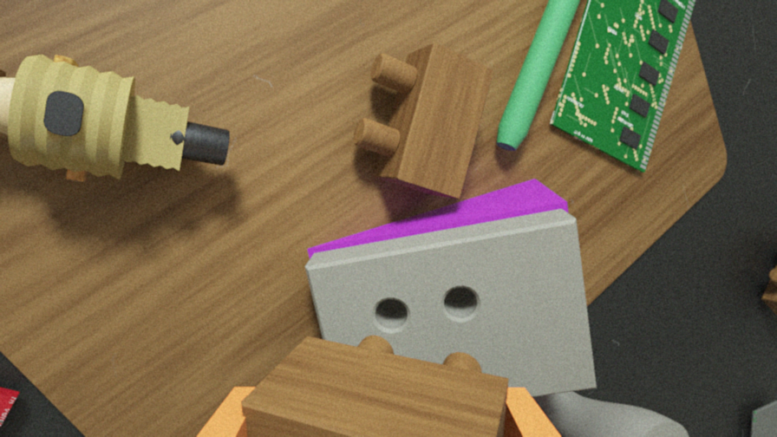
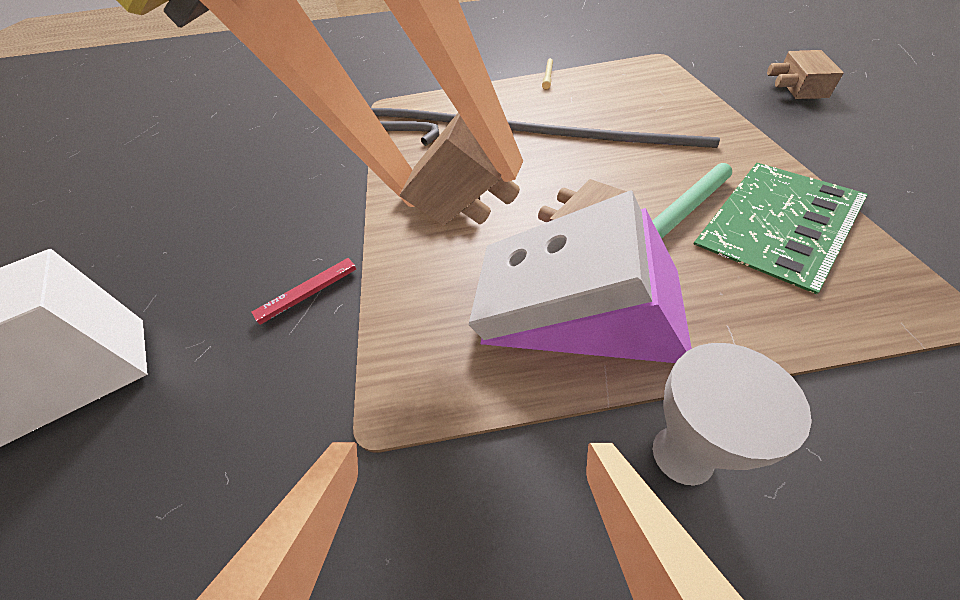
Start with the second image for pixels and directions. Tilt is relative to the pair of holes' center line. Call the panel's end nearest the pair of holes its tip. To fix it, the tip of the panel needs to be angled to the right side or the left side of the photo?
It needs to be angled to the left side.
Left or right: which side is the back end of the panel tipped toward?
Left
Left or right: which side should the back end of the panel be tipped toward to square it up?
Right
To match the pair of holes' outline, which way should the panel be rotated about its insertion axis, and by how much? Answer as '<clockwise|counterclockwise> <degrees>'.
counterclockwise 11.9
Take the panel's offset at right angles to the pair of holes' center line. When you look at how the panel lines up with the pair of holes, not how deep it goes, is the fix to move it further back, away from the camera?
No
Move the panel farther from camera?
No
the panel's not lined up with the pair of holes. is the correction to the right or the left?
to the right
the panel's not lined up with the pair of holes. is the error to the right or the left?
to the left
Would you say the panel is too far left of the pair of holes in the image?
Yes
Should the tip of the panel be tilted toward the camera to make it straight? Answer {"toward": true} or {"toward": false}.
{"toward": false}
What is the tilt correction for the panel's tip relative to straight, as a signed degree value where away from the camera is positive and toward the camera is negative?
+8.5°
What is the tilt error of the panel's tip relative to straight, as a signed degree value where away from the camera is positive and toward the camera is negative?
-8.5°
